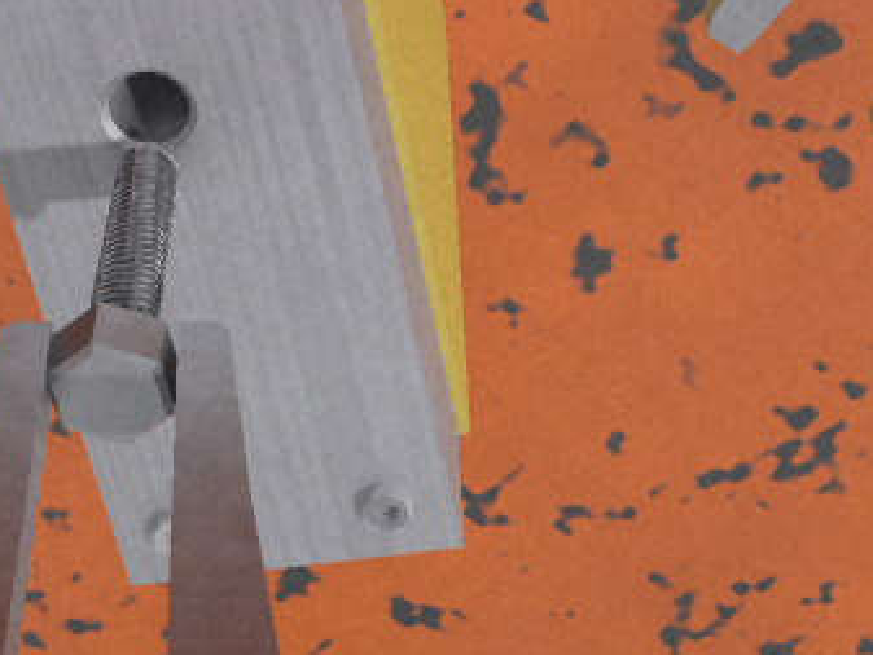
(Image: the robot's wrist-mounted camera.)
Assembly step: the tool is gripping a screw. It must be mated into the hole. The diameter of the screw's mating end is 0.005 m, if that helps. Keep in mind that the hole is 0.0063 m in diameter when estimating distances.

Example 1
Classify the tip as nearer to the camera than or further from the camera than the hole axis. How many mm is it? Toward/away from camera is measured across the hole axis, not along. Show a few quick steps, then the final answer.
Tip at (149, 169), hole at (148, 112)
Gap along the axis ≈ 0.4 mm
Pushed straight in, it lands at (149, 166)
Its miss has a component of 52.4 px further from the camera
Scale that way ≈ 11.3 px/mm
Offset = 52.4 / 11.3 = 4.6 mm
=> Further, 4.6 mm

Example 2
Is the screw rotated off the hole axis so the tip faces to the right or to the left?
Left

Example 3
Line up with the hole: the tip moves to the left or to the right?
Left

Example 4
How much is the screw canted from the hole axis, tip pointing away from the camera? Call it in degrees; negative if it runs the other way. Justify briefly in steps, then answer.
If it were straight, the screw would be seen about 31° from end-on
It's seen about 36° from end-on
Its rear end leans 36 - 31 = 5° further from the camera, so its tip points nearer to the camera
=> -5

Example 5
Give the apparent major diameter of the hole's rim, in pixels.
82 px

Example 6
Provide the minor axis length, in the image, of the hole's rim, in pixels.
71 px

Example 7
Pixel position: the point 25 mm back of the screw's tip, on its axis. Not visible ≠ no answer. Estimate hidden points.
(109, 396)

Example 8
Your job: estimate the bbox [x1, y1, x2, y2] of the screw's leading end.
[118, 144, 180, 194]

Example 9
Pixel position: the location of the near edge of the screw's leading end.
(155, 144)

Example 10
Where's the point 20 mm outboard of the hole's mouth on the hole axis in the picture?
(109, 257)

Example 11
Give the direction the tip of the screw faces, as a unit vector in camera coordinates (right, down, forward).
[0.07, -0.50, 0.87]

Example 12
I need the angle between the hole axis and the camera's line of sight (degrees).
30 degrees

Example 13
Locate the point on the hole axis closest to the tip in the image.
(147, 114)
